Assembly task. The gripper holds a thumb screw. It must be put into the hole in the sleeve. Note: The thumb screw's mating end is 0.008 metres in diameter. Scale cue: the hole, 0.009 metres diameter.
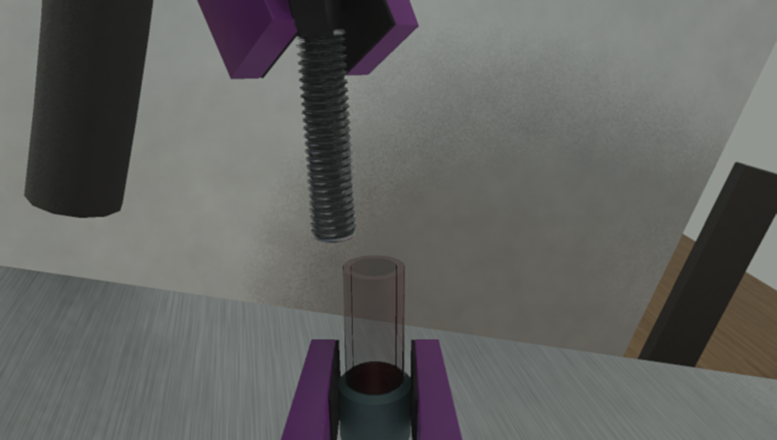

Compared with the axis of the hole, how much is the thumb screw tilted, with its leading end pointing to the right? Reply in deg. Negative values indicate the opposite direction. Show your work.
Leading end at [334, 234]
30 mm back along its center line: [321, 56]
If it were straight, that would be at [328, 55]
The difference has a component of 6.9 px to the left
At about 6.4 px/mm, that's 6.9 / 6.4 = 1.1 mm
Its tail end leans asin(1.1 / 30) = 2° that way, so its leading end points to the right
Answer: 2
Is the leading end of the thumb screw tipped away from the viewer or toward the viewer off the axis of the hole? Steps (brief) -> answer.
If it were straight, the thumb screw would be seen about 70° from end-on
It's seen about 69° from end-on
Its tail end leans 70 - 69 = 1° toward the viewer, so its leading end points away from the viewer
Answer: Away
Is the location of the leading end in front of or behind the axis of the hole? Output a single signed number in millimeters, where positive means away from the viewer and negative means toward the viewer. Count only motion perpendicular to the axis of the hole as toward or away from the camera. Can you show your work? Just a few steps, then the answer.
Leading end at [334, 234], hole at [373, 266]
Gap along the axis ≈ 10.2 mm
Pushed straight in, it lands at [335, 288]
Its miss has a component of 21.0 px toward the viewer
Scale that way ≈ 2.18 px/mm
Offset = 21.0 / 2.18 = 9.6 mm
Answer: -9.6
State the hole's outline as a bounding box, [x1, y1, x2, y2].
[350, 258, 397, 276]
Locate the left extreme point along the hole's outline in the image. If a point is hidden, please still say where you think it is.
[350, 267]
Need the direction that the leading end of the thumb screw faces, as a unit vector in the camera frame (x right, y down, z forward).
[0.03, 0.94, 0.34]
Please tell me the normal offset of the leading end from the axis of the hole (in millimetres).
12.0
